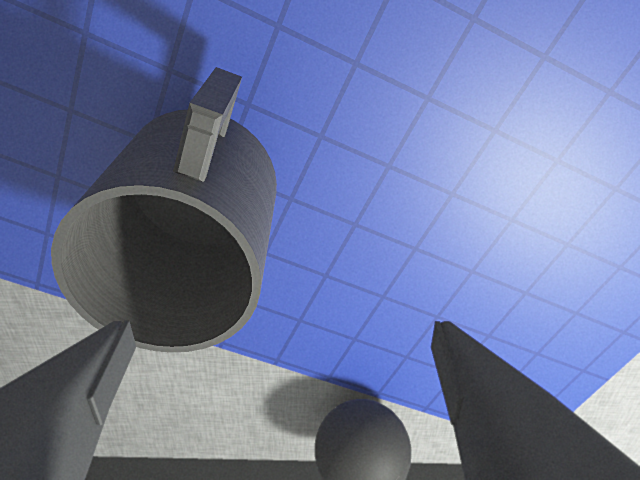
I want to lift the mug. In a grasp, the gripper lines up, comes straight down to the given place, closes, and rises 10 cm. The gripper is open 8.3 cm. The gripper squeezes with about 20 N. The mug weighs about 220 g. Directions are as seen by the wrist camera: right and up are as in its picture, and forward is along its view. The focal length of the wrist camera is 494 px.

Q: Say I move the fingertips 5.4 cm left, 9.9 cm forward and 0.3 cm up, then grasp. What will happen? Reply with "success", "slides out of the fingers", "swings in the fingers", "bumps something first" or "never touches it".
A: success

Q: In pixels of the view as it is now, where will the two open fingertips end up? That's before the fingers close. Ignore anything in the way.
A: (99, 287) and (272, 287)

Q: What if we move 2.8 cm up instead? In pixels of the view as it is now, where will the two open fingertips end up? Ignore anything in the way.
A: (133, 233) and (432, 234)

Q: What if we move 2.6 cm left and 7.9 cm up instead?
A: (41, 47) and (340, 48)

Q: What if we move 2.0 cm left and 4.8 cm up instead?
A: (61, 158) and (360, 159)

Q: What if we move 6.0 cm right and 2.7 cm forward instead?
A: (345, 318) and (595, 318)

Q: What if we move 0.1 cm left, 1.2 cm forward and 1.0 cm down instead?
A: (144, 360) and (419, 361)

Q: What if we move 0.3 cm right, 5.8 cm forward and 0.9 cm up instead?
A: (196, 283) and (406, 283)

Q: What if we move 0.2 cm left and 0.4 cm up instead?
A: (126, 320) and (425, 320)
